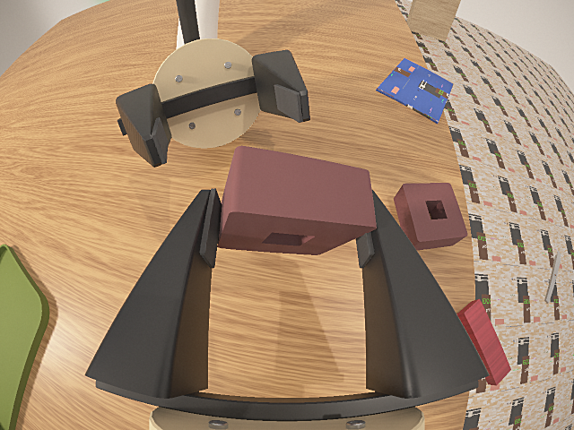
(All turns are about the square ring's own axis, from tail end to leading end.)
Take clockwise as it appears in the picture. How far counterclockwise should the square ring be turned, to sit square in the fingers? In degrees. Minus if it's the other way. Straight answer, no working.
19

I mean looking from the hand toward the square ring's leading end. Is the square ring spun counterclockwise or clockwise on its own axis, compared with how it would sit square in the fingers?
Clockwise
